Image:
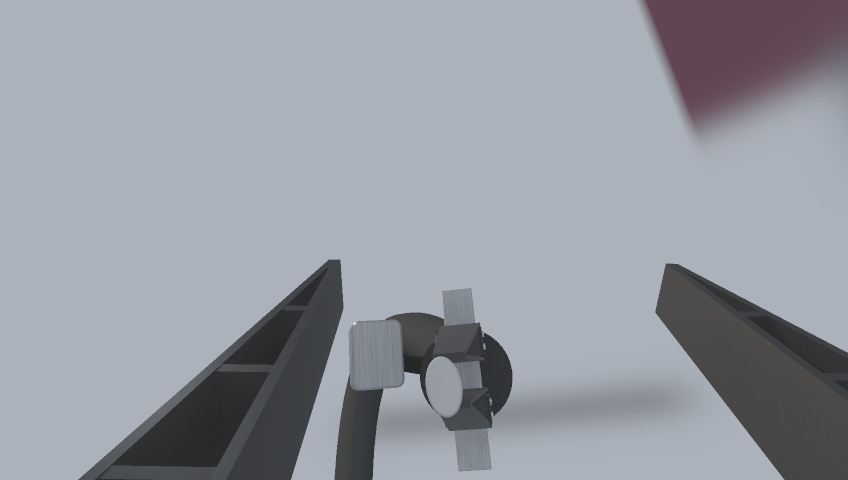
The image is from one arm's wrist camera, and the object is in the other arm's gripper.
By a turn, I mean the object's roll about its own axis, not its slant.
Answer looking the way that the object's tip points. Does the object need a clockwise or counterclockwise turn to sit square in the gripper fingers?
Counterclockwise

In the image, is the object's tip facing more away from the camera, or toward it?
Toward

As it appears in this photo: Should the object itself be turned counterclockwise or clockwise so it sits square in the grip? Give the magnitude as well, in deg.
4° clockwise

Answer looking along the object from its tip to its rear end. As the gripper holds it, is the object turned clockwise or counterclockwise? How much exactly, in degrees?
4° counterclockwise
